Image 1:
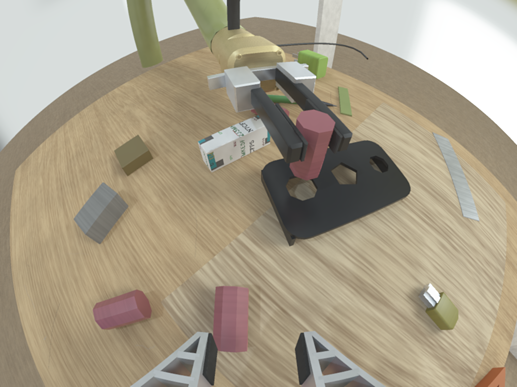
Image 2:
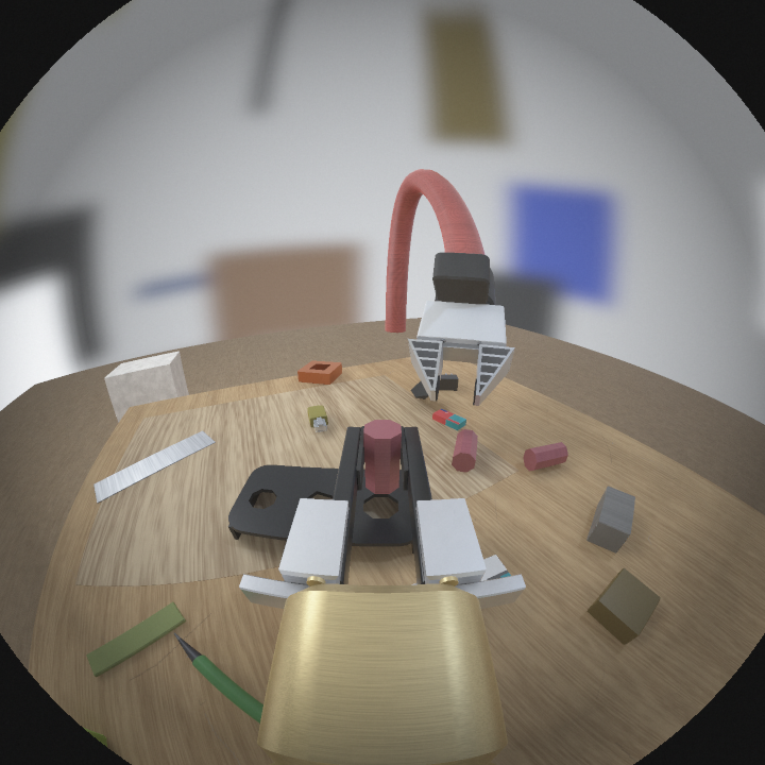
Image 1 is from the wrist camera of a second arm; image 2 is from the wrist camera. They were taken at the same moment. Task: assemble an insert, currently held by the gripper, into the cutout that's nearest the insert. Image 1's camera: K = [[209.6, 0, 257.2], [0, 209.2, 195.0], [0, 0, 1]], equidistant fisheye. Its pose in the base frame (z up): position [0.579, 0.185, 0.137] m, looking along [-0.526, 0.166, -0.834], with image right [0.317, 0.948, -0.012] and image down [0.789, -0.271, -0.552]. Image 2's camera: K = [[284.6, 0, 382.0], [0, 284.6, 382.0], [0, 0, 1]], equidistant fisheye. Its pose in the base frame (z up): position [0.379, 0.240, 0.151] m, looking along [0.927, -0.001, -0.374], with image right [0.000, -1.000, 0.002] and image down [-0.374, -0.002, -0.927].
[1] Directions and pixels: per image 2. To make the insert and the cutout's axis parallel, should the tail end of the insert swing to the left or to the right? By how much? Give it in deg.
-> 0°

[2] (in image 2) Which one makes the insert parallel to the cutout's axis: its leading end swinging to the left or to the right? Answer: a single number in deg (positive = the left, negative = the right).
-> 0

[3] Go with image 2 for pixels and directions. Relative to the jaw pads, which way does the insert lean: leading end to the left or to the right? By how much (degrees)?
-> 0°

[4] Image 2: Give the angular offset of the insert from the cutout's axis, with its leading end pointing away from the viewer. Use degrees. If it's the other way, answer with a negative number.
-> 0
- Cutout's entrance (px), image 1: (301, 186)
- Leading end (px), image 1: (305, 167)
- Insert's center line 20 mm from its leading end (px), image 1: (310, 145)
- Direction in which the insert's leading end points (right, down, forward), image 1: [0.01, 0.55, 0.84]
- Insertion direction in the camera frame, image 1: [0.01, 0.55, 0.83]
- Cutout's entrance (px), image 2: (380, 505)
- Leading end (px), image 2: (382, 482)
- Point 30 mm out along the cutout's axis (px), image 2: (380, 470)
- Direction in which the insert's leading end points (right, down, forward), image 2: [-0.01, 0.93, 0.37]
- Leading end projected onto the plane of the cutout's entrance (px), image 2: (382, 506)
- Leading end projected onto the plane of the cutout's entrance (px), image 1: (300, 186)

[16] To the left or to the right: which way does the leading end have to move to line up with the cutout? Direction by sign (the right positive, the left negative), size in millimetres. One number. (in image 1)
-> 1
